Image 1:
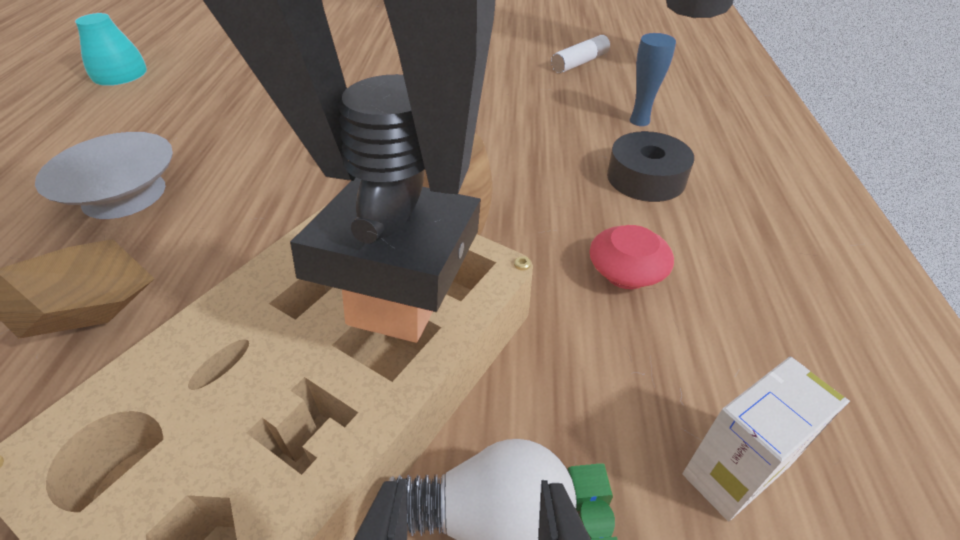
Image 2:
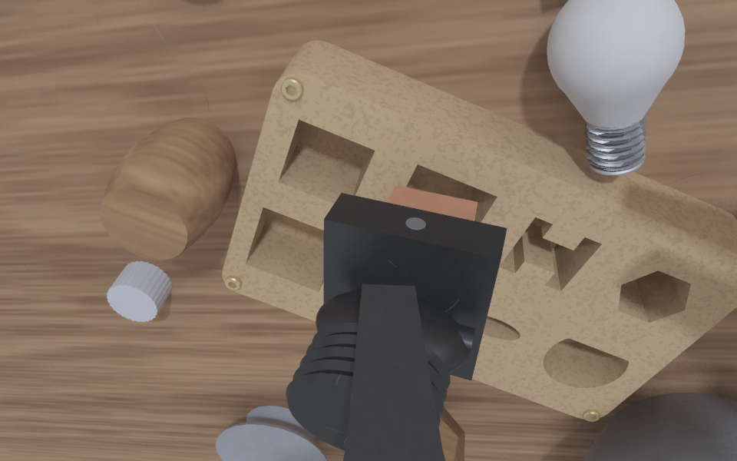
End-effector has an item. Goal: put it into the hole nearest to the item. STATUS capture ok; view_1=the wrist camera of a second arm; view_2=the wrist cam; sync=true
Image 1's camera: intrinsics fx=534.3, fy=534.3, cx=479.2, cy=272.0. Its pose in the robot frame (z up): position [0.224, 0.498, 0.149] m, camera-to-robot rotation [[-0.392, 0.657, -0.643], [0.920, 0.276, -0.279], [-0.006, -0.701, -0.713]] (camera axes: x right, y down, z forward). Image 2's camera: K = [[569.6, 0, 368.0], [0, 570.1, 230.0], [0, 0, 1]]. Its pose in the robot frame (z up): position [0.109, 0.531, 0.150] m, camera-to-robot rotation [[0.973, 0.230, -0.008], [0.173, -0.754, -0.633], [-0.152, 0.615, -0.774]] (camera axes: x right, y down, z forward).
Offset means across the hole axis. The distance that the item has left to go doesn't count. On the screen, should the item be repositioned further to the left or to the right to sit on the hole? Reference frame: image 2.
It should be repositioned further to the right.

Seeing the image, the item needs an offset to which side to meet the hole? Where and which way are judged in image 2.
The right

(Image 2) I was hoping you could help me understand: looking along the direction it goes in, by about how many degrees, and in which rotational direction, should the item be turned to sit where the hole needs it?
18° clockwise

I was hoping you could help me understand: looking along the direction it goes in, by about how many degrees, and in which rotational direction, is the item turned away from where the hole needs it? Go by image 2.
18° counterclockwise

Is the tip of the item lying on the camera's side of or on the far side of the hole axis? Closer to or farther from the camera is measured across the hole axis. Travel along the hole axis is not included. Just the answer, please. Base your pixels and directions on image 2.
Camera's side

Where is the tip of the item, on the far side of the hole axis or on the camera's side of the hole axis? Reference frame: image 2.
Camera's side

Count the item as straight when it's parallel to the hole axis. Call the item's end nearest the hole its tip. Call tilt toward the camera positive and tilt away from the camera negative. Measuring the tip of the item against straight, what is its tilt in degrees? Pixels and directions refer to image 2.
-3°
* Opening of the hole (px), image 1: (387, 336)
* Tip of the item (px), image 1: (395, 310)
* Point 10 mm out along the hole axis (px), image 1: (383, 318)
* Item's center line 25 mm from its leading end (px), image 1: (394, 251)
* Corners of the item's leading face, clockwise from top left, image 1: (377, 282), (439, 297), (416, 342), (348, 325)
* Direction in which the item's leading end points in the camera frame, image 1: [-0.08, 0.79, 0.61]
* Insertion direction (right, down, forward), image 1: [0.01, 0.70, 0.71]
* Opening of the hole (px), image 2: (439, 212)
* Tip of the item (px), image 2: (432, 225)
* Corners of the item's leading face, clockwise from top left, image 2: (398, 185), (476, 201), (464, 263), (392, 247)
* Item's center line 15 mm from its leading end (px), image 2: (421, 254)
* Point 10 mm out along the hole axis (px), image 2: (437, 231)
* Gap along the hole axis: 12.7 mm
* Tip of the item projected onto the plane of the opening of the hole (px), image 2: (434, 201)
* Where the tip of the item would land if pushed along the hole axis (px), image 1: (399, 334)
